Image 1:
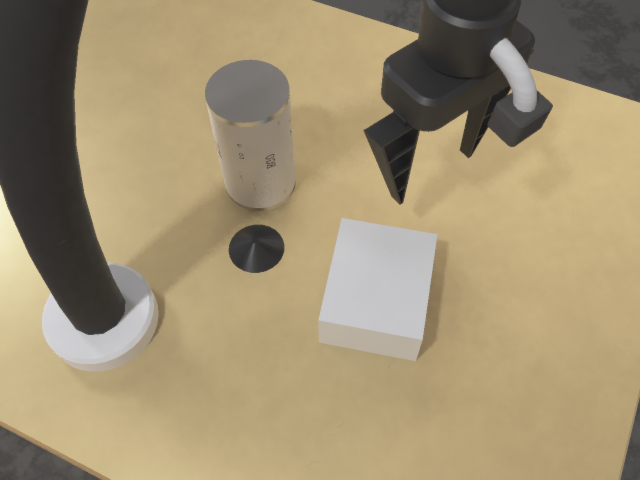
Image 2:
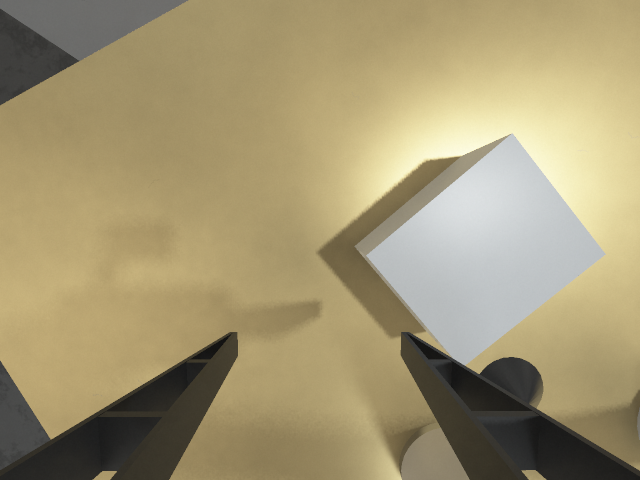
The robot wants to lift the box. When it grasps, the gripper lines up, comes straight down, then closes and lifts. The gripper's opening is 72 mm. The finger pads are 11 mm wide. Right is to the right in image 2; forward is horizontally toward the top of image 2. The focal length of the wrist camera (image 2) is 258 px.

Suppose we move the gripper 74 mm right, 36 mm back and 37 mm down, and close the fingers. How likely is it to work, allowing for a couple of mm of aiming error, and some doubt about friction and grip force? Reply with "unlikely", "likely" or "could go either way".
unlikely

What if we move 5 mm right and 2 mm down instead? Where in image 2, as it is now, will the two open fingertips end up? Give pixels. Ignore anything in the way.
[250, 341] and [409, 341]
